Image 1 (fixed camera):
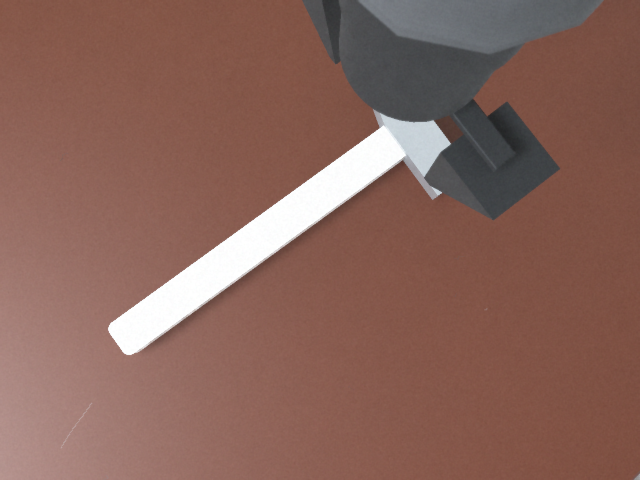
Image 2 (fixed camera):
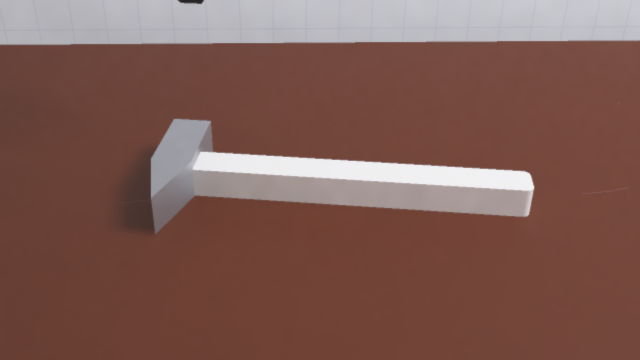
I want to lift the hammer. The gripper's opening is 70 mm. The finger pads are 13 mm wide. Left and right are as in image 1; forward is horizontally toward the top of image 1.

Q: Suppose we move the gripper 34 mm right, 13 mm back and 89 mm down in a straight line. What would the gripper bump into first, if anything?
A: Nothing
